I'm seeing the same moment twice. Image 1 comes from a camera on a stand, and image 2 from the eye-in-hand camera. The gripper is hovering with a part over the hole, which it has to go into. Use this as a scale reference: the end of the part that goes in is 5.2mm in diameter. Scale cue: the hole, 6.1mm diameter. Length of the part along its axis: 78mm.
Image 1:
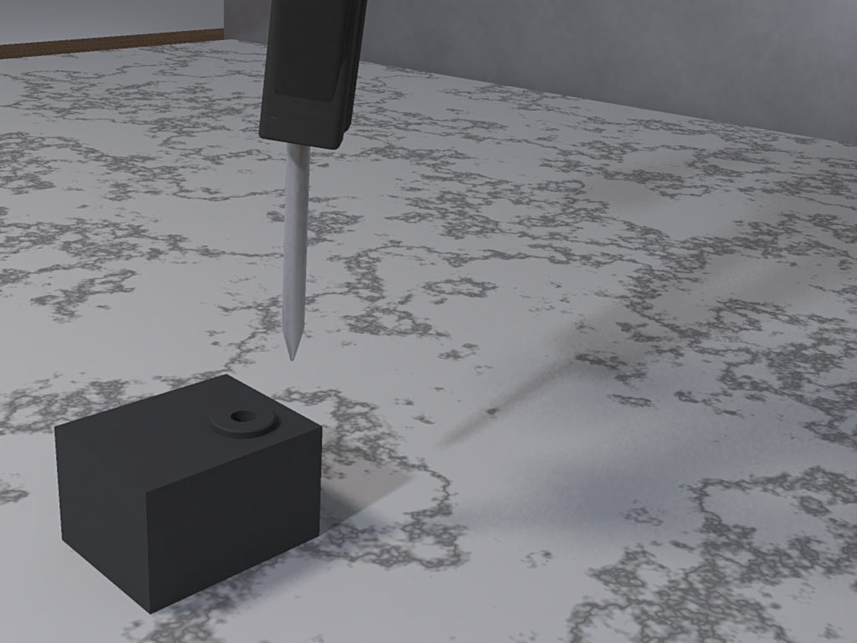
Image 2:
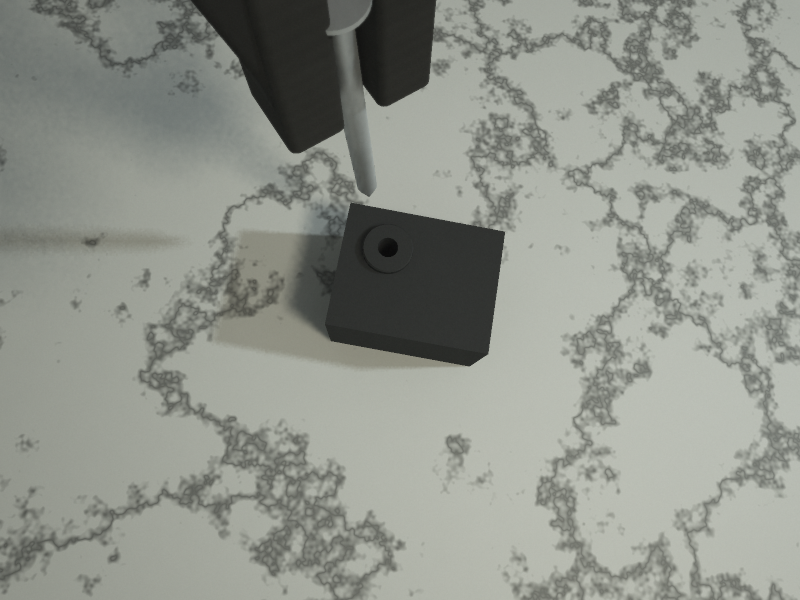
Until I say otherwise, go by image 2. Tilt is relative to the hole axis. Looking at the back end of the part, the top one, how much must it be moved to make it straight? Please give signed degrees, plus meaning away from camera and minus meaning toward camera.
+3°

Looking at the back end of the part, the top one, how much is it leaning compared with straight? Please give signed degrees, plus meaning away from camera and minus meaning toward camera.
-3°

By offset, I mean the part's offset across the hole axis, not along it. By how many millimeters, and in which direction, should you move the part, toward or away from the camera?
9 mm toward the camera

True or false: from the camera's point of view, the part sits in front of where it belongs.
False
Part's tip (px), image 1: (292, 360)
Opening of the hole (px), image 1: (243, 416)
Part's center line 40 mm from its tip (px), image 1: (297, 189)
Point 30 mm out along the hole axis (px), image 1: (243, 297)
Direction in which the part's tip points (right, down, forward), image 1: [-0.06, 0.96, 0.28]
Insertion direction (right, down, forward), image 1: [-0.06, 0.93, 0.36]
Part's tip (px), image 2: (369, 195)
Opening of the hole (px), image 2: (387, 247)
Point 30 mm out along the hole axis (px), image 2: (392, 208)
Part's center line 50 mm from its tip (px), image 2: (351, 99)
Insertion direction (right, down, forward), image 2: [-0.06, 0.23, 0.97]
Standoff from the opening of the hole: 15 mm
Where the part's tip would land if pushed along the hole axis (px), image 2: (368, 216)
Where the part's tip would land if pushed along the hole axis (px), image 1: (290, 420)

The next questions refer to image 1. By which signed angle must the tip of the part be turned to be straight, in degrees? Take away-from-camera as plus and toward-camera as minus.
+5°

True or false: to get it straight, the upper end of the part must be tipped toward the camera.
True
